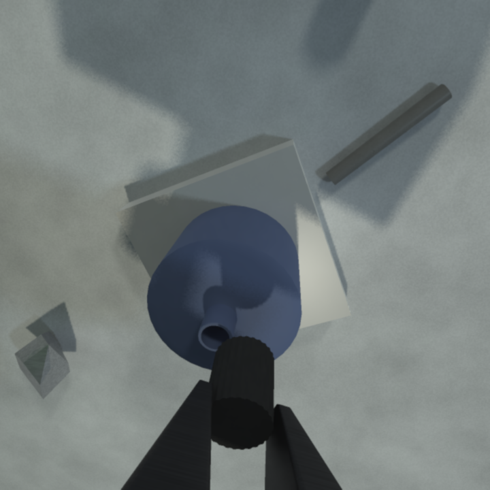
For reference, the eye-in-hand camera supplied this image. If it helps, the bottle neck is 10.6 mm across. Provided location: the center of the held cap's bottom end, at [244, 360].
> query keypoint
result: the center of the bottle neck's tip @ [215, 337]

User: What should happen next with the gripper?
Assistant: Move the held cap 10 mm left and 2 mm to the far side. Then push it straight on.
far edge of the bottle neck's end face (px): [212, 351]
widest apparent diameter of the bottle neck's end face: 35 px
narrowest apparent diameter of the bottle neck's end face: 28 px
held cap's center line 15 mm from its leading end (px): [239, 404]
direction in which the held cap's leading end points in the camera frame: [0.08, -0.41, 0.91]
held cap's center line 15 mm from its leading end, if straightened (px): [237, 403]
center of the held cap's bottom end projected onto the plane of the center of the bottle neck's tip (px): [247, 338]
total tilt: 2°
